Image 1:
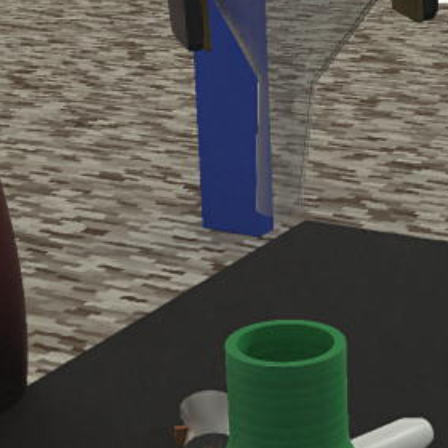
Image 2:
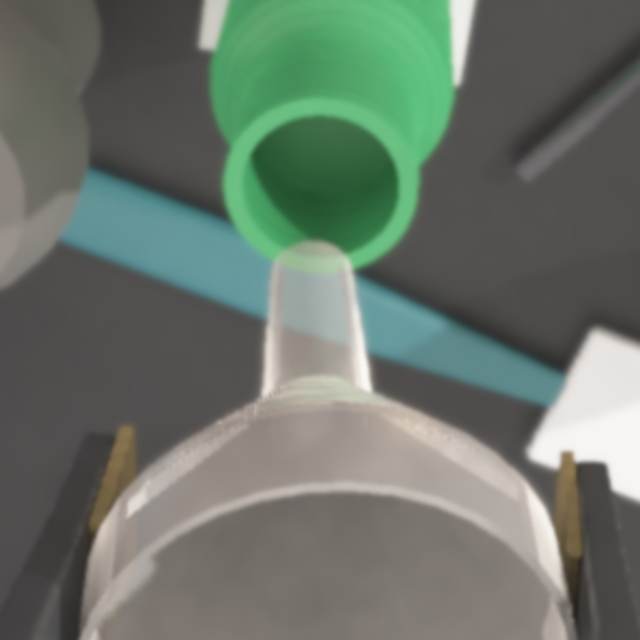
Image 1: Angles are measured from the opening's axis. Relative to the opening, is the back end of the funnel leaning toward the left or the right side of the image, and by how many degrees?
Toward the right side, 5 degrees

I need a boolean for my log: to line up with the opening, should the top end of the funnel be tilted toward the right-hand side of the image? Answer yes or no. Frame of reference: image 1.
no

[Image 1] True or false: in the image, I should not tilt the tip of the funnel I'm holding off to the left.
True

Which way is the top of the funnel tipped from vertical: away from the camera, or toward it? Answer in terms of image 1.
toward

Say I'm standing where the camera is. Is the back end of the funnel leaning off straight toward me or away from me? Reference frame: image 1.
Toward

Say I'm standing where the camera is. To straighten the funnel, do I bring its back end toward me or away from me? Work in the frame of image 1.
Away

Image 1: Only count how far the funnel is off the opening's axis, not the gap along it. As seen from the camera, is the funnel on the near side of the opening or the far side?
far

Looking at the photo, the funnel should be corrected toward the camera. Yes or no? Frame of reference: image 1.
Yes
